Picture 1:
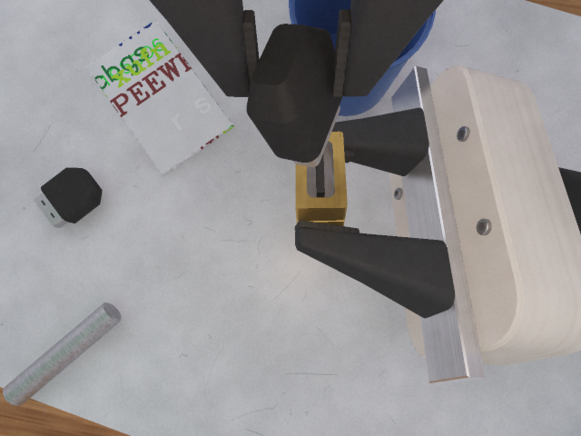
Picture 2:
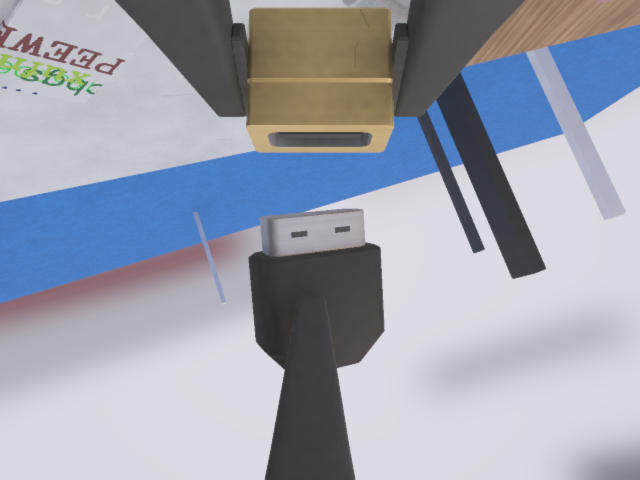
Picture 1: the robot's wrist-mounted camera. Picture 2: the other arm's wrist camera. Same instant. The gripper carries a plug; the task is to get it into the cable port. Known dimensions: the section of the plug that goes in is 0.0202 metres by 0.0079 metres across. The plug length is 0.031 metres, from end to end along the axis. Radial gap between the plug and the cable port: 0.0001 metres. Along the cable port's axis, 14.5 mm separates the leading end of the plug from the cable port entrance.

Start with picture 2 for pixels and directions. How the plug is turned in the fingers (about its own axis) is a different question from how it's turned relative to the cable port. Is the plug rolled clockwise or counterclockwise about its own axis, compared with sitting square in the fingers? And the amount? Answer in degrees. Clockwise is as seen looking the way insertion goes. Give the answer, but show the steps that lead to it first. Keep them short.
Across its leading end, its midline runs from [262, 217] to [357, 208]
Square in the fingers, that would run from [261, 216] to [363, 209]
So it's rolled about 22° clockwise
Final answer: clockwise, 22°
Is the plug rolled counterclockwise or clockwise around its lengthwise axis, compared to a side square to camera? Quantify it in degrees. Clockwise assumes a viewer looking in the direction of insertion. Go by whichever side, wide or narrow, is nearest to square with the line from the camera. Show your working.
Across its leading end, its midline runs from [262, 217] to [357, 208]
Square to the camera, that would run from [261, 216] to [363, 209]
So it's rolled about 22° clockwise
Final answer: clockwise, 22°
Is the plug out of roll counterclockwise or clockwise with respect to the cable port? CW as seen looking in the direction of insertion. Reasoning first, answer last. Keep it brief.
Across its leading end, its midline runs from [262, 217] to [357, 208]
Matched to the cable port, that would run from [261, 216] to [363, 209]
So it's rolled about 22° clockwise
Final answer: clockwise
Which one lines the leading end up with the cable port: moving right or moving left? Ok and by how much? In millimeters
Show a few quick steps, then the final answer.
Leading end at [312, 212], cable port at [320, 139]
Gap along the axis ≈ 14.5 mm
Pushed straight in, it lands at [312, 142]
Its miss has a component of 7.5 px left
Scale that way ≈ 5.0 px/mm
Offset = 7.5 / 5.0 = 1.5 mm
Final answer: right, 1.5 mm
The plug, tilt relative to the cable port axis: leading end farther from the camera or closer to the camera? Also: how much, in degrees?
closer, 16°
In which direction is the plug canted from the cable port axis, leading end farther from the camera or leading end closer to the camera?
closer
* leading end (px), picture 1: [316, 134]
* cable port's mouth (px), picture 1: [320, 168]
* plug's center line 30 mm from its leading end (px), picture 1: [280, 56]
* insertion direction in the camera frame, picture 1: [0.04, 0.45, 0.89]
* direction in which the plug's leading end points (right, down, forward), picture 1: [0.31, 0.37, 0.88]
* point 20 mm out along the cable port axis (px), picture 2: [320, 239]
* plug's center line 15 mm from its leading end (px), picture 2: [317, 287]
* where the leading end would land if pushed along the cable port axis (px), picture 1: [316, 164]
